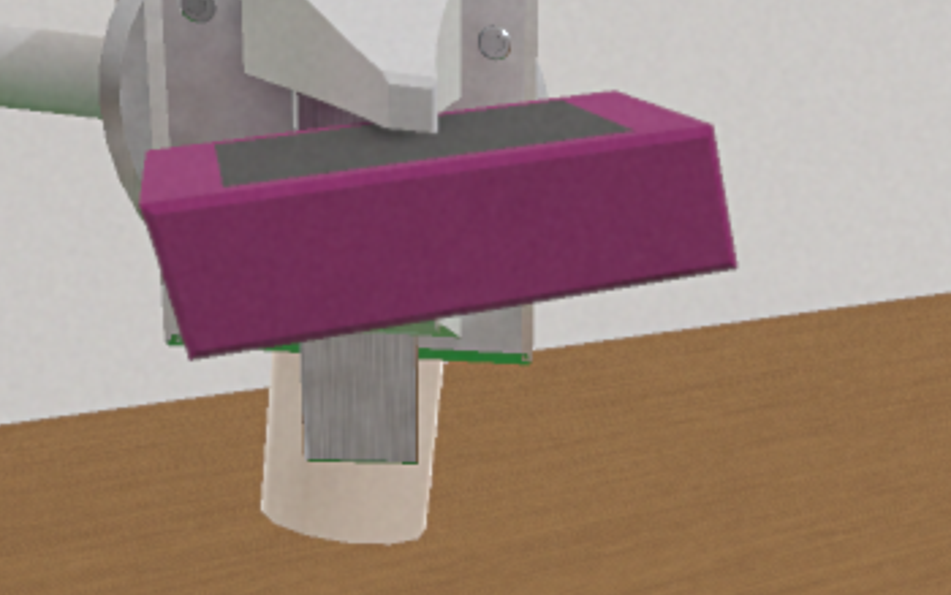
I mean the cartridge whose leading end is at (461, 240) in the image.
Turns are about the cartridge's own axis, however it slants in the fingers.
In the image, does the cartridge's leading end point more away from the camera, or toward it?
toward

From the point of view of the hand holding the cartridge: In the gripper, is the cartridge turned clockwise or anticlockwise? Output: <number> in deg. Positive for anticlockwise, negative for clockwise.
-13
